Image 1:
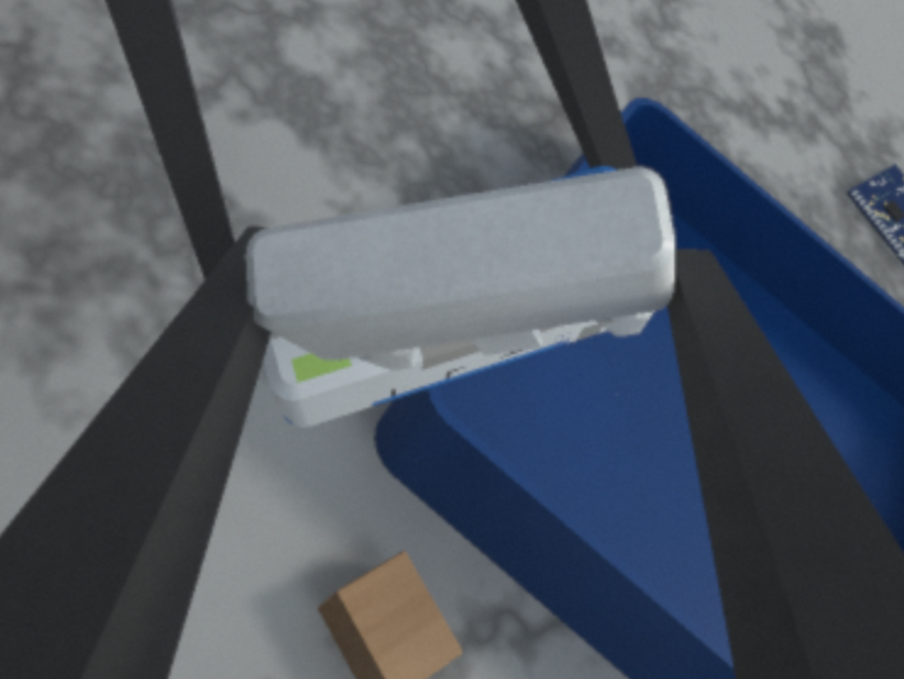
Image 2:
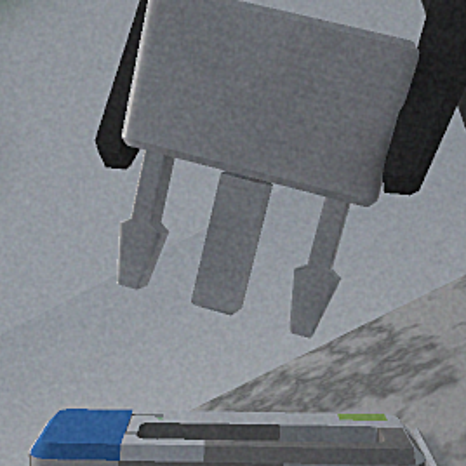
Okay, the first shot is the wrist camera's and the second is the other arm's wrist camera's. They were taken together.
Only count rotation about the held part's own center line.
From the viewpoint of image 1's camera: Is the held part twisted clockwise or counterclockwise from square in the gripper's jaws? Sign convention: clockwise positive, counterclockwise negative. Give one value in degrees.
-10.3

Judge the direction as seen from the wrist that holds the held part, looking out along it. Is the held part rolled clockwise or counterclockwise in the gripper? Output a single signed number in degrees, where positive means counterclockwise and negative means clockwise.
+10.3

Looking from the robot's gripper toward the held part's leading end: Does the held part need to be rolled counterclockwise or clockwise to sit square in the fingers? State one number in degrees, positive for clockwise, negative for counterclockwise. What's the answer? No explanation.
+10.3

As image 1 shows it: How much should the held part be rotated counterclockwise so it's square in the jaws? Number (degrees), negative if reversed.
-10.3
